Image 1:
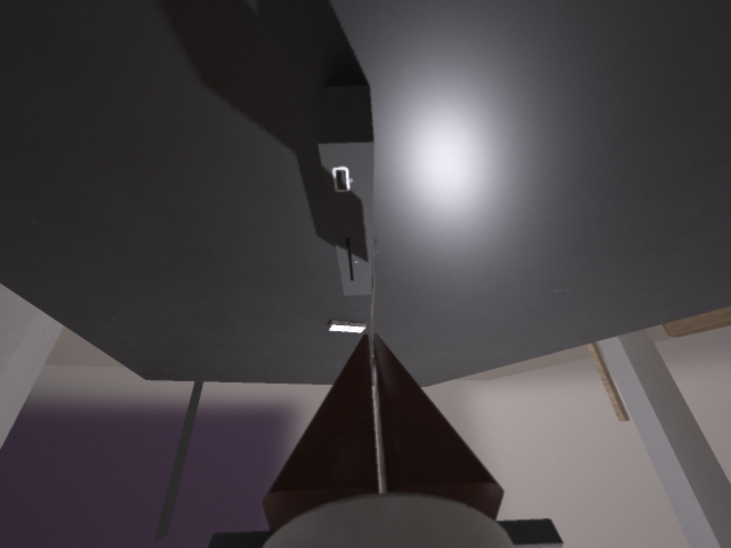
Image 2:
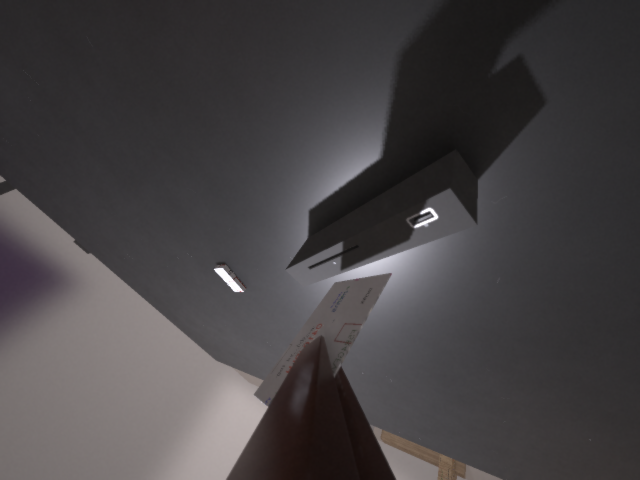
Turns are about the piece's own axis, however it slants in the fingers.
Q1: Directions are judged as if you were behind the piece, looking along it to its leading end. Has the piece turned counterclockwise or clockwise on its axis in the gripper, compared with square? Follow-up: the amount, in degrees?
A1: 0°
